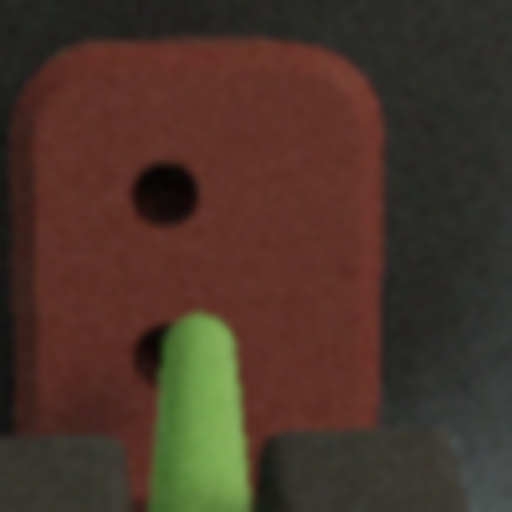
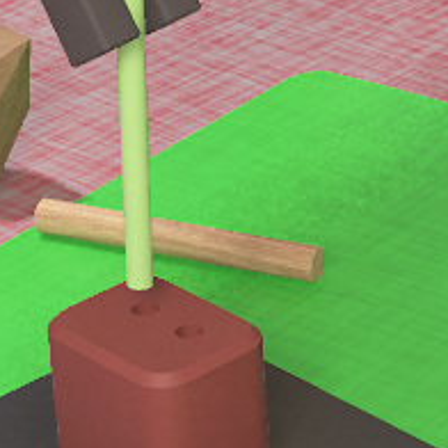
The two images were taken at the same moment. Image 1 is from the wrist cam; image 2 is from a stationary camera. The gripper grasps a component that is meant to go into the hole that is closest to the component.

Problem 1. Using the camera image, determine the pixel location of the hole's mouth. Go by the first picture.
[166, 356]
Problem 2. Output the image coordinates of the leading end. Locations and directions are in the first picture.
[198, 349]
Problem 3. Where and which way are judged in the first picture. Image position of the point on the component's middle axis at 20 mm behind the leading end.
[198, 408]
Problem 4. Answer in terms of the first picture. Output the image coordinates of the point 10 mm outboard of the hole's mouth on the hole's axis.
[171, 382]
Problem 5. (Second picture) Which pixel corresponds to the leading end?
[140, 283]
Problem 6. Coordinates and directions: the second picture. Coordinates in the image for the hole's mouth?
[145, 308]
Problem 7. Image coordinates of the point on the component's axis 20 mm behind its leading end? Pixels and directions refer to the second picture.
[136, 189]
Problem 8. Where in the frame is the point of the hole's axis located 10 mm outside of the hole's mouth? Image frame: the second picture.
[141, 263]
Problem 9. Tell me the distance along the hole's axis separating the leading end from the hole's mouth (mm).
7.2
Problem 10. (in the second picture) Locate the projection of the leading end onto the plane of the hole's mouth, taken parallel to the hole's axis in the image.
[142, 316]
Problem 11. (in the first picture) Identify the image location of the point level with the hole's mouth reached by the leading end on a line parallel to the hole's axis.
[193, 332]
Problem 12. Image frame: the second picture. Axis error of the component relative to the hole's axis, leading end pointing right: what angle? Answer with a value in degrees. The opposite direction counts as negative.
-2
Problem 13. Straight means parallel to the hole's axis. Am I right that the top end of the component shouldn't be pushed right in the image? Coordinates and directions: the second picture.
Yes
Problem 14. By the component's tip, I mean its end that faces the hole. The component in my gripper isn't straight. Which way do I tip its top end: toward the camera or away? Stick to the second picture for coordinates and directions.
Toward the camera.
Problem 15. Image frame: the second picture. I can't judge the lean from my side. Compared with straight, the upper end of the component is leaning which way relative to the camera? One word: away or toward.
away
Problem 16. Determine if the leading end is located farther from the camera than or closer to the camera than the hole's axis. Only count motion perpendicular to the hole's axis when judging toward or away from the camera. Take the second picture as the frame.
closer
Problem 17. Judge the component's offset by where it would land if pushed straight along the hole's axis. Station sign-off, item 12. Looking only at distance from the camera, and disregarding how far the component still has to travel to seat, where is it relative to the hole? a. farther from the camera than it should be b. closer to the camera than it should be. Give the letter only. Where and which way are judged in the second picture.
b
